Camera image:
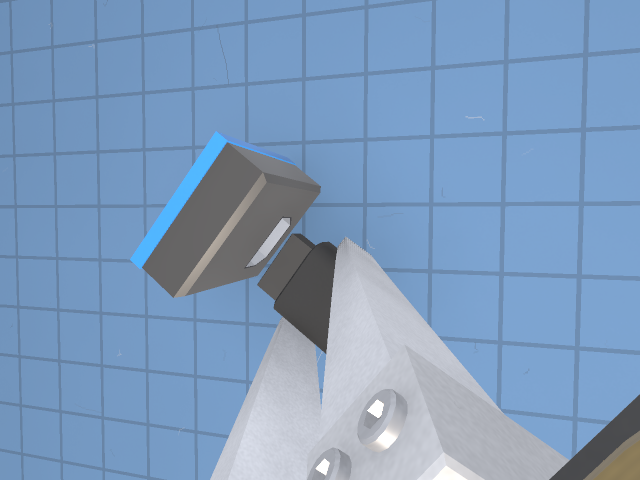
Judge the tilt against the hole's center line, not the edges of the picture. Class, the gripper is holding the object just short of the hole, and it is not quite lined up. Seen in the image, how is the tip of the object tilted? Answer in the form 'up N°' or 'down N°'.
down 2°
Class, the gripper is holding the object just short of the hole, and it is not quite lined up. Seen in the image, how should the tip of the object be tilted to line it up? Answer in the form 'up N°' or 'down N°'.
up 2°
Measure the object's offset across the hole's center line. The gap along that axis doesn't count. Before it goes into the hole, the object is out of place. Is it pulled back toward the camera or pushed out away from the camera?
Pulled back
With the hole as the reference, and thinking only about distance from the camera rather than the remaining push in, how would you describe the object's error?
Closer to the camera than the target
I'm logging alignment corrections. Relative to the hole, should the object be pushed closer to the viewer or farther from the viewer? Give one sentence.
It should be pushed farther from the viewer.
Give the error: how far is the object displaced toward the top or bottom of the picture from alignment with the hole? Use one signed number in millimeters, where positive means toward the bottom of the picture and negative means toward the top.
+2 mm
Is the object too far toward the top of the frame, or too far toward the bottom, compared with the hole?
Too far toward the bottom
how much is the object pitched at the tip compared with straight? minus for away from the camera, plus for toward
-4°
